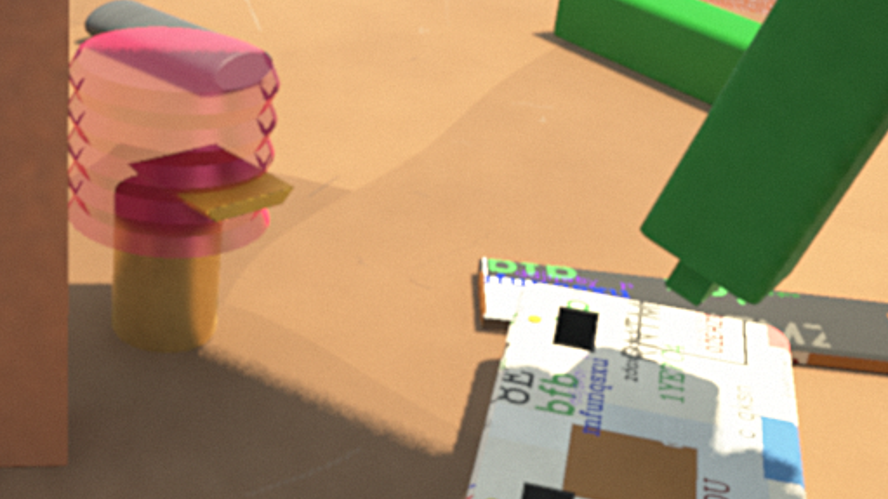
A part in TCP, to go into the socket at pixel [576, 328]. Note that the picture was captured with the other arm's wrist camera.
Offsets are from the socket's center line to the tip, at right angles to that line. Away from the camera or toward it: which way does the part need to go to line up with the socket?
away
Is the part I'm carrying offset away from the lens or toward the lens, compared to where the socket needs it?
It's offset toward the lens.
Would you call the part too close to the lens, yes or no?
Yes
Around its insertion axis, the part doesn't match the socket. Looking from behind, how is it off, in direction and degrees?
Clockwise by 20°
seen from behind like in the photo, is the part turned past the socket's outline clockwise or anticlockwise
clockwise
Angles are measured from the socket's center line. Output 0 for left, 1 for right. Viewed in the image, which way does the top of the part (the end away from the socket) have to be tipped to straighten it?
0
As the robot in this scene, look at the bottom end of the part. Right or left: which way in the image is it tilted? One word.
left
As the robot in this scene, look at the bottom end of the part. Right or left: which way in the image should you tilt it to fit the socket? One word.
right
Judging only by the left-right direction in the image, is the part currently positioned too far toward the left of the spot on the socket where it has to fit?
No
